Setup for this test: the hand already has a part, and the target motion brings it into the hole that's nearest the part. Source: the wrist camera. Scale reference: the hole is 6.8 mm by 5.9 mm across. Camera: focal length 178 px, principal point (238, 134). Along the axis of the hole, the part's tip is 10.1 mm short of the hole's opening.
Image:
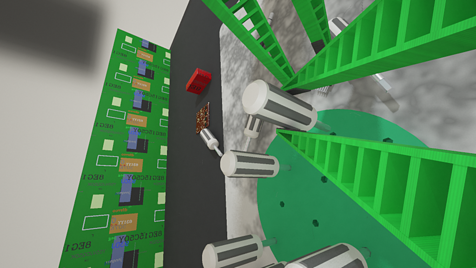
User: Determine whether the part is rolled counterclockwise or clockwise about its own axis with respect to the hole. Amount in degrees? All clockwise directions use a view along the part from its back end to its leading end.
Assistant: Can't tell exactly from this view: somewhere between 8 degrees clockwise and 26 degrees counterclockwise. A closer look or another angle would help.
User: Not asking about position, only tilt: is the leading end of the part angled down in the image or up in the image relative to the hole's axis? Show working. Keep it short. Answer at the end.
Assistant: Leading end at (327, 128)
50 mm back along its center line: (292, 113)
If it were straight, that would be at (291, 116)
The difference has a component of 3.3 px up in the image
At about 1.44 px/mm, that's 3.3 / 1.44 = 2.3 mm
Its back end leans asin(2.3 / 50) = 3° that way, so its leading end points down in the image
Final answer: Down
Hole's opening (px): (332, 135)
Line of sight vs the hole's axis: 28 degrees
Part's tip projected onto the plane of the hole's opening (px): (333, 130)
